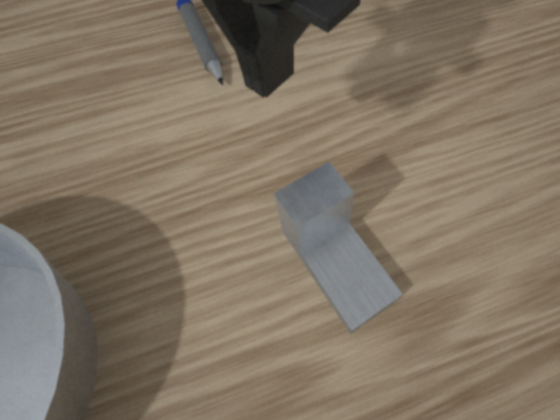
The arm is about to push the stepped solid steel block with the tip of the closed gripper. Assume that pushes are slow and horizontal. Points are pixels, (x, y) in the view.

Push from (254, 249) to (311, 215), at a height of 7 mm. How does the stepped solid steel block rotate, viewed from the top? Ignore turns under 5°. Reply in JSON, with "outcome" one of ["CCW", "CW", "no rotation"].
{"outcome": "CW"}
